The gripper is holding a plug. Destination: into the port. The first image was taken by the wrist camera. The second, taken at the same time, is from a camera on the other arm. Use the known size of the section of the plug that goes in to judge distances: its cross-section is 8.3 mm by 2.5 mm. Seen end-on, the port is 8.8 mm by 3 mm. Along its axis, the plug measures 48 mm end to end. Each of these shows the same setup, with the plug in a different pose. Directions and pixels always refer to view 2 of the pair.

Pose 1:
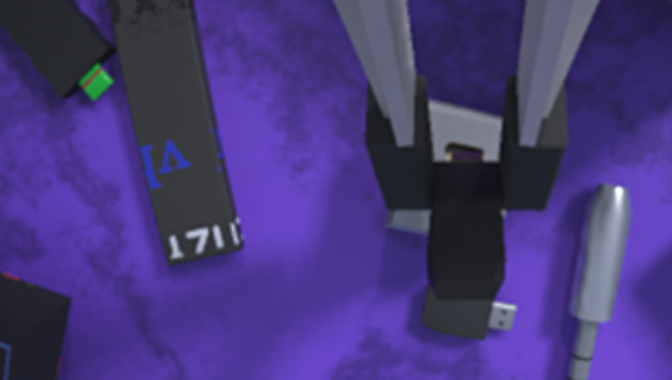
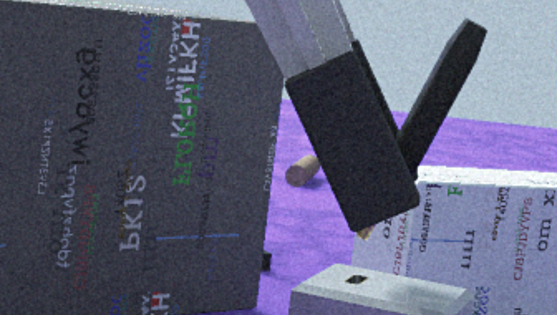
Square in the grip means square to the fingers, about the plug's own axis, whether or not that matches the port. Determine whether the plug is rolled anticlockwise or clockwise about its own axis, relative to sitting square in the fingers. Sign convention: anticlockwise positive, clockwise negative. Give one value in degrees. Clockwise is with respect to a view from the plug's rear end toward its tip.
0

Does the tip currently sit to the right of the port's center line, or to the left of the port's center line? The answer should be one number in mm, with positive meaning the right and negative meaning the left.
-0.1

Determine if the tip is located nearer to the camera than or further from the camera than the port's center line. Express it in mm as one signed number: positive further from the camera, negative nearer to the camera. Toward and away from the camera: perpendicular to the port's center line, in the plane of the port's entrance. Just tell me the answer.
-0.2

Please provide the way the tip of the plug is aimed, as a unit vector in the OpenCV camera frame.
[-0.44, 0.88, 0.20]

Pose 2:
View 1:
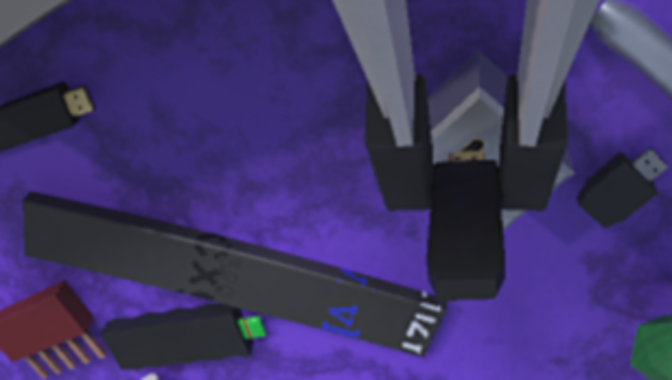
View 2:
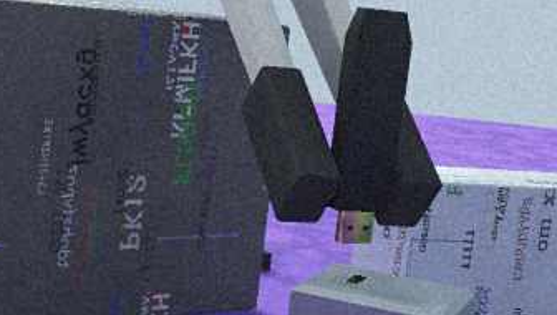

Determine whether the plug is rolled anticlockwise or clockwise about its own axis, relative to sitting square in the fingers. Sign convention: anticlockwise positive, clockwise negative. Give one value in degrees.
+3

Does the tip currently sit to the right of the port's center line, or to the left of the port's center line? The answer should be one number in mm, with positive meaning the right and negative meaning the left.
-1.7

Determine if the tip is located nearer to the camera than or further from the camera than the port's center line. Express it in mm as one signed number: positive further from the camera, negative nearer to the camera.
+2.2

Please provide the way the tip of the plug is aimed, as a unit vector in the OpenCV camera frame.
[-0.11, 0.99, 0.10]

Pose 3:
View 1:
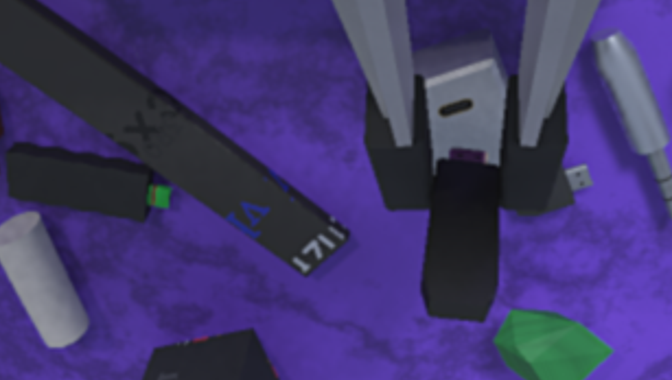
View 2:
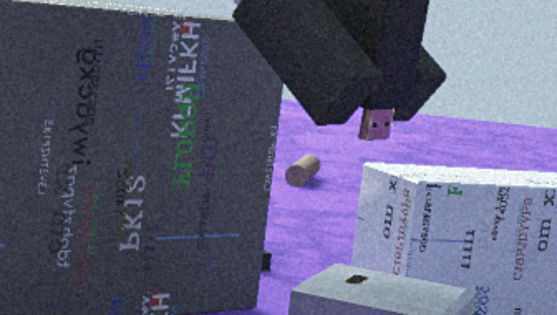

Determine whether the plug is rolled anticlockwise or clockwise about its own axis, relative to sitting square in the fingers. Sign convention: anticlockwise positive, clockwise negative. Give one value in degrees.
-7

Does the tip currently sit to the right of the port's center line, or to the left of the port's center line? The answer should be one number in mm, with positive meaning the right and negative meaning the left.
-0.2

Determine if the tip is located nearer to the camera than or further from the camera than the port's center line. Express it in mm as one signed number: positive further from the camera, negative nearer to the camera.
+3.1

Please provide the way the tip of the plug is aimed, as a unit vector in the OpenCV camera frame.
[-0.15, 0.97, 0.21]

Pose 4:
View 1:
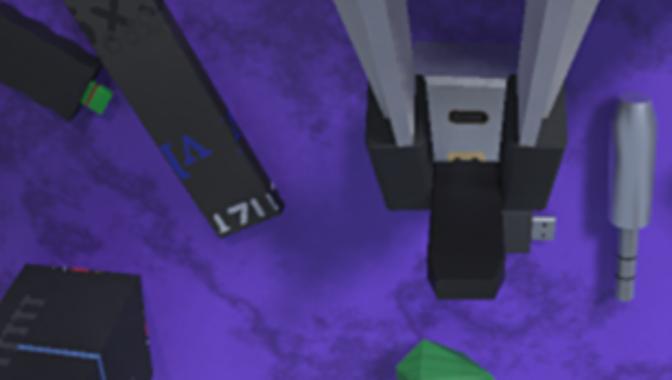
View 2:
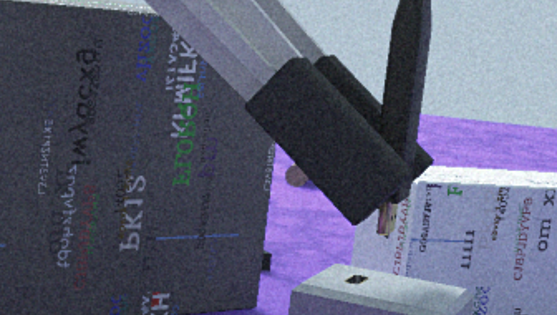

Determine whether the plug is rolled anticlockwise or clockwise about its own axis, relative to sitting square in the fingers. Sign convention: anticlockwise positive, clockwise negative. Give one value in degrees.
0

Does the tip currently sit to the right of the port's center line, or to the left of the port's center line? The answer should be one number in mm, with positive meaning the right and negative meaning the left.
+4.5

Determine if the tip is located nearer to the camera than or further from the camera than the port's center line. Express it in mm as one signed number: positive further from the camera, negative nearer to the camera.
-1.4

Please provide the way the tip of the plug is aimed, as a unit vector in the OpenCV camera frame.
[-0.11, 0.99, 0.10]

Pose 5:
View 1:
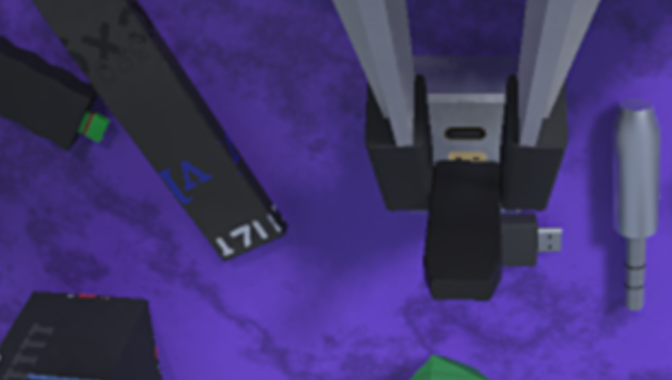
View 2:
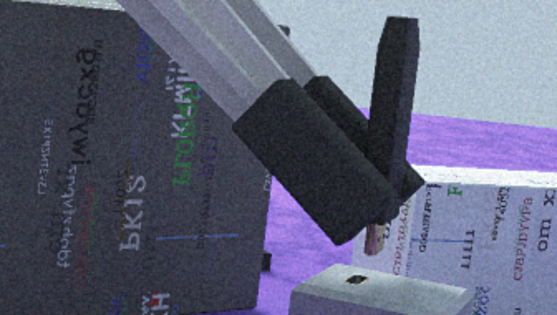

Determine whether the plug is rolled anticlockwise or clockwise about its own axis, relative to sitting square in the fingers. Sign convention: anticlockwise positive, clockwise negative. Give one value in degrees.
0

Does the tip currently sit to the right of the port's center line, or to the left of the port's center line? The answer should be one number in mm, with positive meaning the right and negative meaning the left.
+2.7

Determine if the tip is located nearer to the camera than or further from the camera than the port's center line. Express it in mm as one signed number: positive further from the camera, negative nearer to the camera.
-0.2

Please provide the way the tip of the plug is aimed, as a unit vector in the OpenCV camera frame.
[-0.11, 0.99, 0.12]
